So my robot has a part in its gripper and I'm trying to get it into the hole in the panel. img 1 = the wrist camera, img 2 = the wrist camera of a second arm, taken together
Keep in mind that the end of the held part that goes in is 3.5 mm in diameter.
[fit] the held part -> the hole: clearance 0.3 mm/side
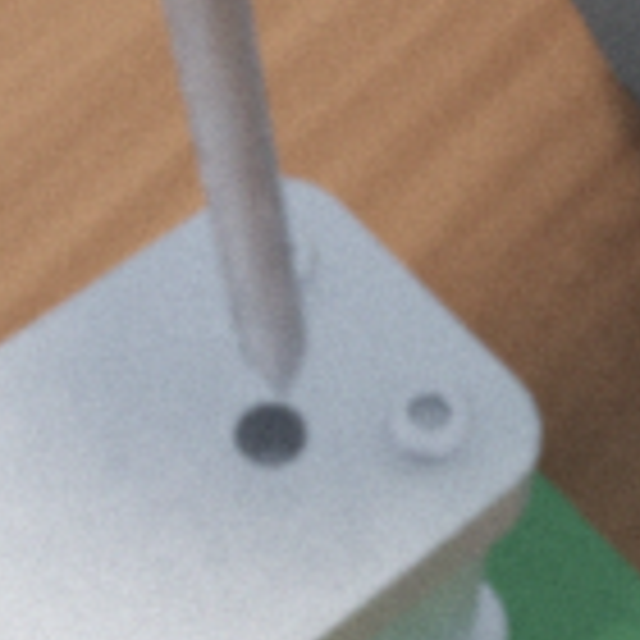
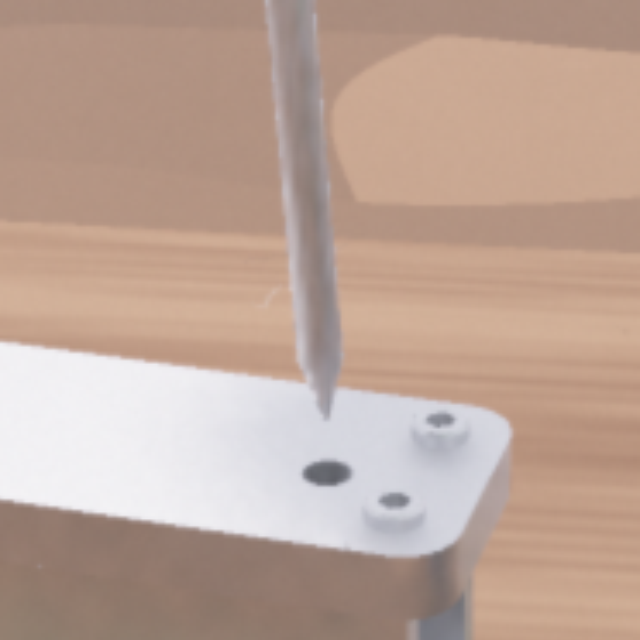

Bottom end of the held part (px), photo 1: (283, 394)
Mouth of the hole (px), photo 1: (270, 434)
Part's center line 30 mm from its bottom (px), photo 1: (216, 49)
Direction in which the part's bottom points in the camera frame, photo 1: [0.09, 0.58, 0.81]
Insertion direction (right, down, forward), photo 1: [0.02, 0.60, 0.80]
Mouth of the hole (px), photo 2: (327, 473)
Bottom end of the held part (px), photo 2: (325, 419)
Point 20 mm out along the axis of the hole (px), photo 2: (322, 242)
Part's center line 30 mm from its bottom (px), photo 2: (293, 46)
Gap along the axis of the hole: 5 mm
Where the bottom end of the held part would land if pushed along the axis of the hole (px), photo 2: (327, 479)
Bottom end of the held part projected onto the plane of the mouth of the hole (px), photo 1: (284, 443)

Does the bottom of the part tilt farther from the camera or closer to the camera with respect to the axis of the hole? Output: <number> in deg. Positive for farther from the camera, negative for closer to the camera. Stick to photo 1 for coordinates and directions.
+1.0

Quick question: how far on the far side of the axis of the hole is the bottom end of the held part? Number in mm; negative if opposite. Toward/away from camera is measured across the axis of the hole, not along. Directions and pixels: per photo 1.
-1

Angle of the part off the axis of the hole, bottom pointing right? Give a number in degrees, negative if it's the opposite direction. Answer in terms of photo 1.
+4.4

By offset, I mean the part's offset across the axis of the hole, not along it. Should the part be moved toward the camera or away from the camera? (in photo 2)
away from the camera

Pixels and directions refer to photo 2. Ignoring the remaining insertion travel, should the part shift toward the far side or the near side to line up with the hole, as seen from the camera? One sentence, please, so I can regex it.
It should shift toward the far side.

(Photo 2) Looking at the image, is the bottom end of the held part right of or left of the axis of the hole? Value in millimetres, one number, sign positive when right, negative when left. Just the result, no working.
0

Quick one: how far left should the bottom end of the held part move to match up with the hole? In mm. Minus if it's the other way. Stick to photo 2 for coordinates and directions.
0
